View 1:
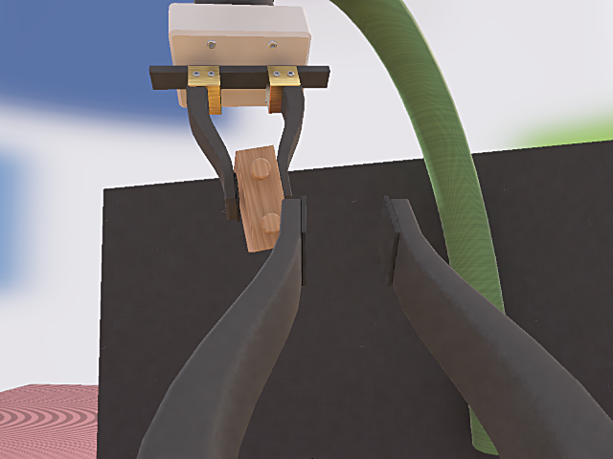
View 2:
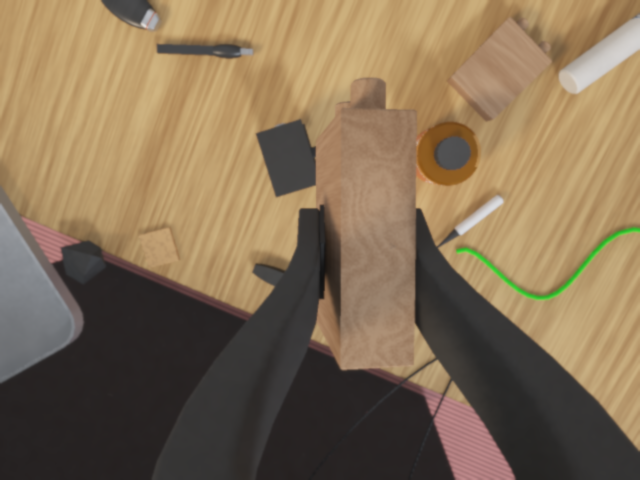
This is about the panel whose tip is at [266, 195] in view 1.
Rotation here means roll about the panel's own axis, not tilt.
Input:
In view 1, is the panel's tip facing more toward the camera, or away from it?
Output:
toward
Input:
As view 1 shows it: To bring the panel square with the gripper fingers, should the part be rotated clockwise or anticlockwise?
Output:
clockwise
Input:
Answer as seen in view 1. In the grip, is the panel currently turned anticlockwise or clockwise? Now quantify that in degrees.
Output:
7 deg anticlockwise
